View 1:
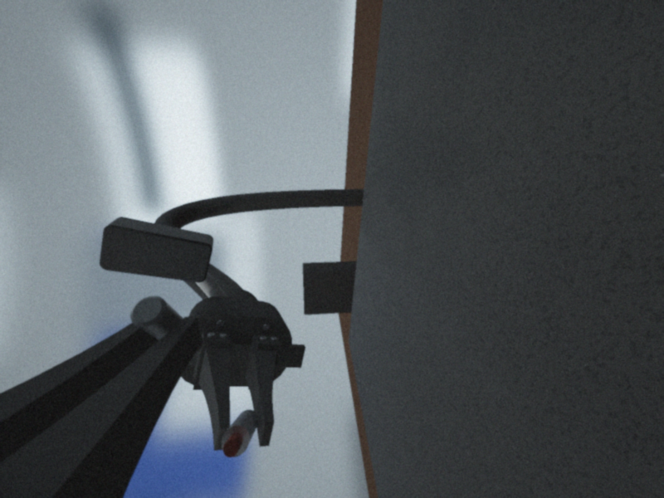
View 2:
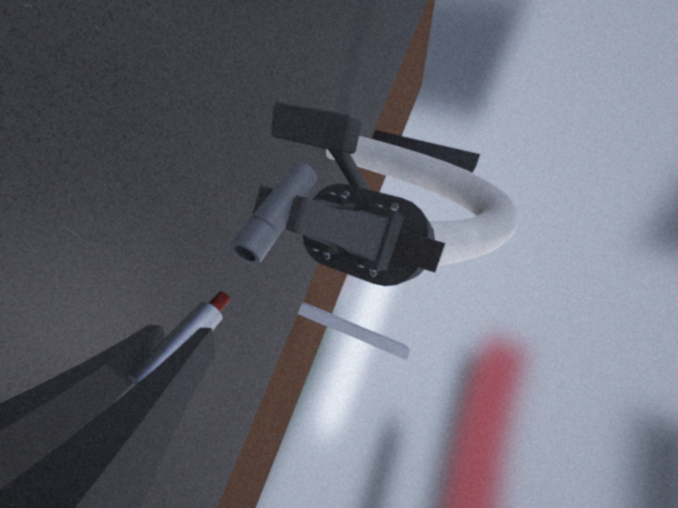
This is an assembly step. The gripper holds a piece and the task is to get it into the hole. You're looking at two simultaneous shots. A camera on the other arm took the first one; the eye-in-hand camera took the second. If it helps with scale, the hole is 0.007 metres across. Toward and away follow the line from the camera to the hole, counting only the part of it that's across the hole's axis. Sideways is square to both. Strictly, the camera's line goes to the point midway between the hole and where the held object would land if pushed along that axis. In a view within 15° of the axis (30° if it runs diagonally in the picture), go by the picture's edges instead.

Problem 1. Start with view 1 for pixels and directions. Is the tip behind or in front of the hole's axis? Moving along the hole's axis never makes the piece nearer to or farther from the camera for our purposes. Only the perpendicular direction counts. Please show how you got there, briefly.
View 1: tip at (231, 448), hole at (190, 343)
View 2: tip at (224, 296), hole at (244, 253)
Let g be the gap along the axis, d the offset away from view 1's camera, and s the offset downward in view 1
s ≈ 28.4 mm
In view 1 it looks 39.3 mm out along the axis: 0.42 g - 0.88 d + 0.21 s = 39.3
In view 2 it looks 20.2 mm out along the axis: 0.92 g - 0.33 d + 0.21 s = 20.2
Solving: g = 2.3 mm, d = -36.8 mm
Answer: In front
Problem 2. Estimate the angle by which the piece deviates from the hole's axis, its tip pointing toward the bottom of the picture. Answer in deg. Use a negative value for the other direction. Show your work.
Tip at (231, 448)
30 mm back along its center line: (243, 427)
If it were straight, that would be at (243, 444)
The difference has a component of 15.7 px toward the top of the picture
At about 2.56 px/mm, that's 15.7 / 2.56 = 6.1 mm
Its back end leans asin(6.1 / 30) = 12° that way, so its tip points toward the bottom of the picture
Answer: +12
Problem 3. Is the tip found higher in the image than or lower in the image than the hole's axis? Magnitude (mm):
Lower, 28.4 mm
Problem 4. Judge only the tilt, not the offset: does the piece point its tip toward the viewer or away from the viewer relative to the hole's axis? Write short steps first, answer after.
Tip at (231, 448)
30 mm back along its center line: (243, 427)
If it were straight, that would be at (243, 444)
The difference has a component of 6.7 px away from the viewer
At about 2.02 px/mm, that's 6.7 / 2.02 = 3.3 mm
Its back end leans asin(3.3 / 30) = 6° that way, so its tip points toward the viewer
Answer: Toward
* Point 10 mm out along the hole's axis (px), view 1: (197, 349)
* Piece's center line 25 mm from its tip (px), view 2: (181, 342)
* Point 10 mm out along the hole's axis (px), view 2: (225, 279)
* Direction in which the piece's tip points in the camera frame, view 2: [0.35, -0.60, 0.72]
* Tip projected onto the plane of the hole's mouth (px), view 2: (227, 292)
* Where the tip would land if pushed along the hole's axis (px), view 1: (229, 448)
